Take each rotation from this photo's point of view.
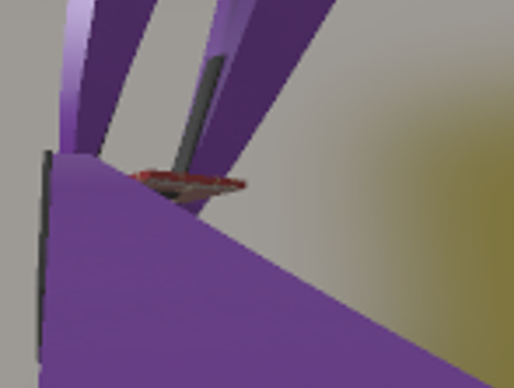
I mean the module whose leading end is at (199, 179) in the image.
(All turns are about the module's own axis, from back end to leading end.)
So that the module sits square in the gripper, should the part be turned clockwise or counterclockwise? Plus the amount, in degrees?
20 degrees clockwise
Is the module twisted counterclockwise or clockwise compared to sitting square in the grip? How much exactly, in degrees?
20 degrees counterclockwise
